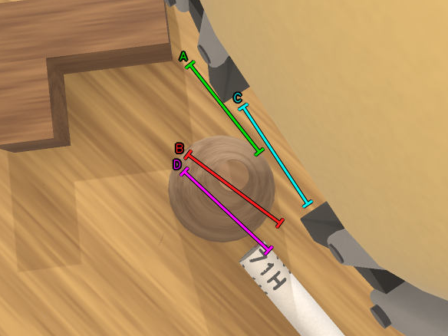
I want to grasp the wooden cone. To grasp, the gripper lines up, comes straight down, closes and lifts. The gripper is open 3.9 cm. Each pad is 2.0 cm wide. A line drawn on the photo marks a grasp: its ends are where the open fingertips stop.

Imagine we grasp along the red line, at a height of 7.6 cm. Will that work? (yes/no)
yes
